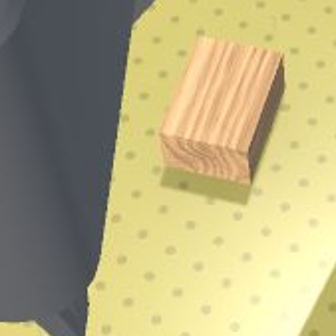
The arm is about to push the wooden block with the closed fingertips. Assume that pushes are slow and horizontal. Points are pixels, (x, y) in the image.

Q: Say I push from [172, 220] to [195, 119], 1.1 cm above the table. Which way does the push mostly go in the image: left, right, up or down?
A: up

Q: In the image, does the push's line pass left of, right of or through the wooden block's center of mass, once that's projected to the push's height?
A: Left of it

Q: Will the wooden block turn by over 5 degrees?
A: Yes
